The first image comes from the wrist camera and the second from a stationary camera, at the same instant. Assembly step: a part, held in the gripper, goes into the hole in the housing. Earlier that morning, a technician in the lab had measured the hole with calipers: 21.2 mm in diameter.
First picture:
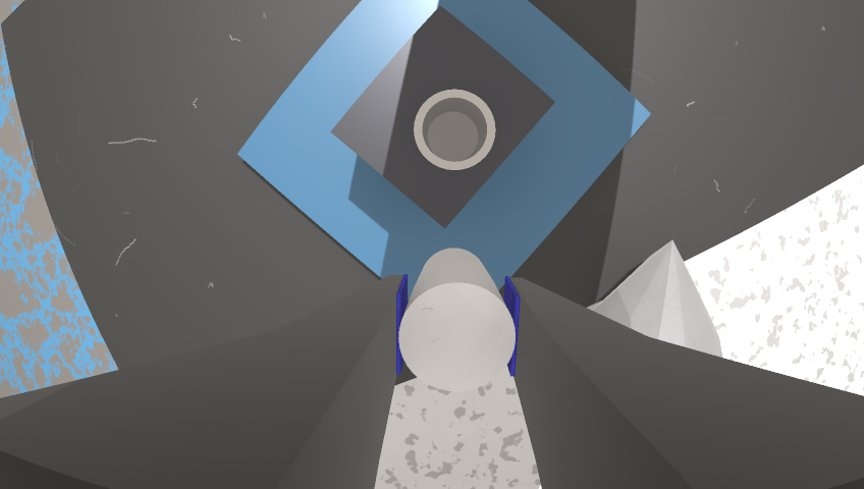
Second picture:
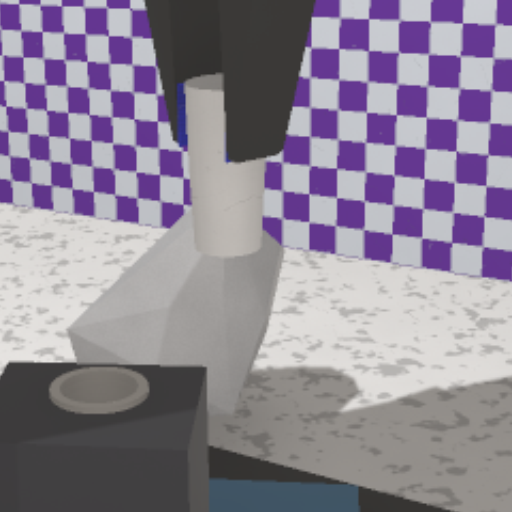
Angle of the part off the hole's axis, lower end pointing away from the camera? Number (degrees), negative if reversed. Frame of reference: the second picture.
0
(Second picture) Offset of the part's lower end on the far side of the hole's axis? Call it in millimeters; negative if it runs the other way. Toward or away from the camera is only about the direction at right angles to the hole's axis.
23
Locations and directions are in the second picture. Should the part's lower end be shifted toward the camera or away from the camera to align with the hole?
toward
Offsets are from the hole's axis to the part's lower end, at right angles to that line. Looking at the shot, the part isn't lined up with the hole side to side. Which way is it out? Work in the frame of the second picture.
Right
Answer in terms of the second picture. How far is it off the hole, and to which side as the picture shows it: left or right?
36 mm to the right
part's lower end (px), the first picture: [453, 280]
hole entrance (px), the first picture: [454, 129]
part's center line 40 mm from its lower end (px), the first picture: [456, 329]
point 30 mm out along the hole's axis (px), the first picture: [456, 122]
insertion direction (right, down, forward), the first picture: [0.02, -0.16, 0.99]
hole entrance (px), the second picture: [98, 386]
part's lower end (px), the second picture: [228, 246]
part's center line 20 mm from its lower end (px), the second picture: [227, 175]
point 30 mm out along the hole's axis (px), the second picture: [93, 281]
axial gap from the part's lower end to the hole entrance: 31 mm
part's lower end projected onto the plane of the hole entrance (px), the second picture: [229, 349]
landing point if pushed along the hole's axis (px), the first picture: [452, 258]
